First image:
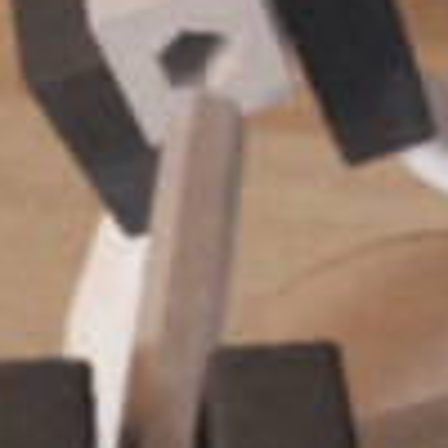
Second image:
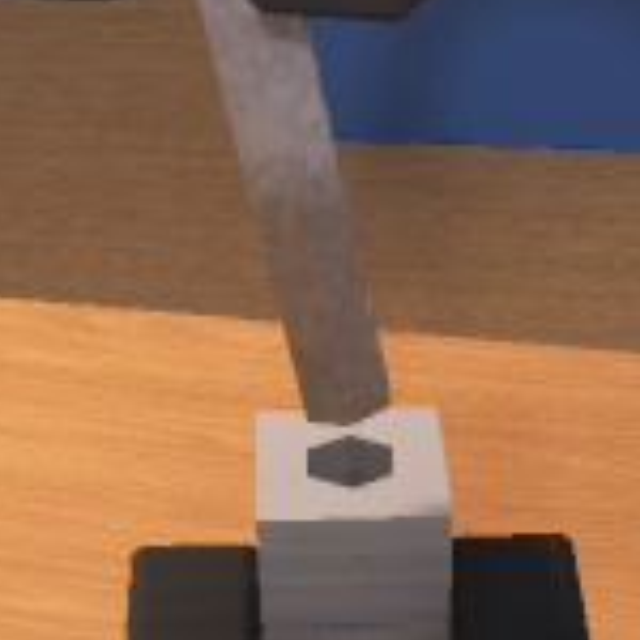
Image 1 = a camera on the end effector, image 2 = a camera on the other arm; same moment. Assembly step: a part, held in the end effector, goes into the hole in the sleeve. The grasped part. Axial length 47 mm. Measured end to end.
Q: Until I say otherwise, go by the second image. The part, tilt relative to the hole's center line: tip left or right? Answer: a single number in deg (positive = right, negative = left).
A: 11.3

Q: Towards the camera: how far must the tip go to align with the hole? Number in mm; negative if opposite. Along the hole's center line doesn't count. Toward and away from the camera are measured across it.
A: -2

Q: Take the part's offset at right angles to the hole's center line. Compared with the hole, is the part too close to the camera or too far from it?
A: Too close

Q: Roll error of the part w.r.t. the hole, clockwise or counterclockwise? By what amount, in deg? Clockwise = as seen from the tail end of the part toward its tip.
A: 0.9 degrees clockwise

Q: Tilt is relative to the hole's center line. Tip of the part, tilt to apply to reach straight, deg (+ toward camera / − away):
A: -1.9°

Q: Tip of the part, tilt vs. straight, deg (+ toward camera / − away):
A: 1.9°
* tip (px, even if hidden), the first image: x=208, y=117
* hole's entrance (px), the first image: x=197, y=61
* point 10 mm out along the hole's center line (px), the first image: x=209, y=139
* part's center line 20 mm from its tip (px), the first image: x=184, y=293
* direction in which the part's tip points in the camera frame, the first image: [0.12, -0.78, 0.62]
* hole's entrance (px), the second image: x=350, y=461
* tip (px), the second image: x=349, y=406
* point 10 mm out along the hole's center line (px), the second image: x=349, y=341
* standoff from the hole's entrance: 6 mm
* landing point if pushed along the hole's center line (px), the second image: x=350, y=472
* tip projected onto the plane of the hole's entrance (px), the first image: x=202, y=74
